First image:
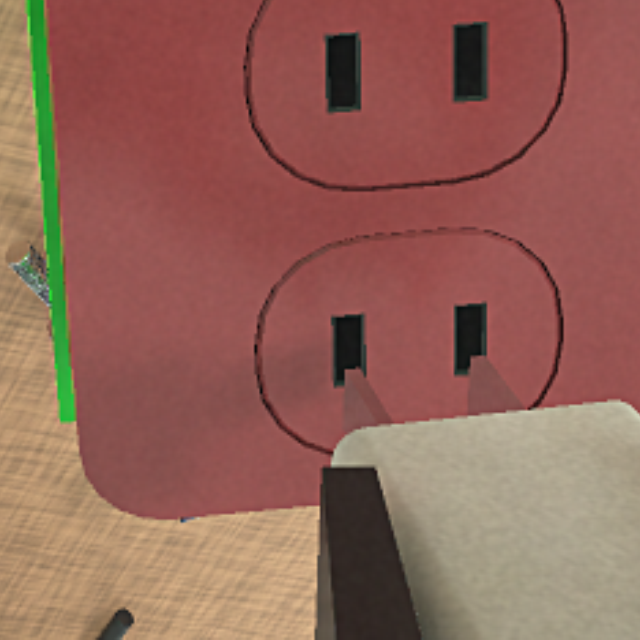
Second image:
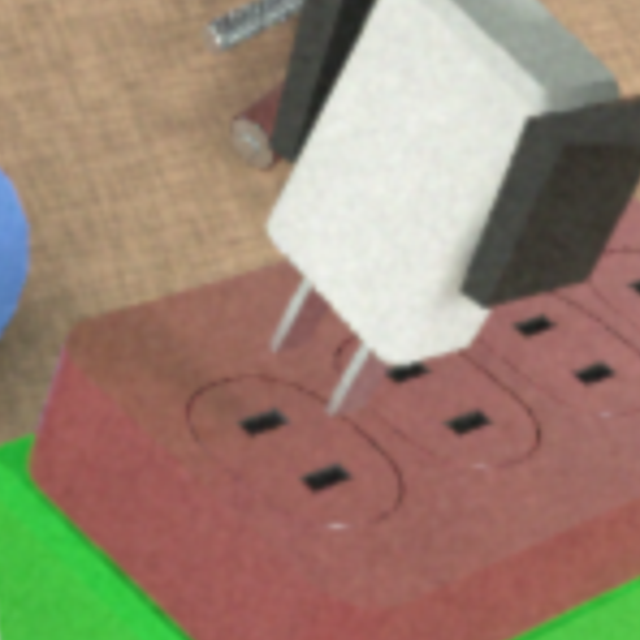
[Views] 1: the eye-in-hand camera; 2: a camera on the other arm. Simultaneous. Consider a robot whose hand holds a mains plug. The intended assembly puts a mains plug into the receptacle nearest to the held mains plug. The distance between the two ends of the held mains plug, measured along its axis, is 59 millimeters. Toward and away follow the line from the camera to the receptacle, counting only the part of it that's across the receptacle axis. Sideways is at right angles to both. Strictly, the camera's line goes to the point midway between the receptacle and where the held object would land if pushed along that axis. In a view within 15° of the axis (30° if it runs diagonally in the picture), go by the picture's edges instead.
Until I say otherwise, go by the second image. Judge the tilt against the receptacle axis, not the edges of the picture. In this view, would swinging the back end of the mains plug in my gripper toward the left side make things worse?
No
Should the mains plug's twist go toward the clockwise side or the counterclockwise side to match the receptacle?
counterclockwise
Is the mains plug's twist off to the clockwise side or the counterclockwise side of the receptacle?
clockwise
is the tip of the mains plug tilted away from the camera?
yes
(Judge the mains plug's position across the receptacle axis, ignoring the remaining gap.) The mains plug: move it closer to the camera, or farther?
Closer
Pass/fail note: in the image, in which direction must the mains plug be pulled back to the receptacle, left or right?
Right
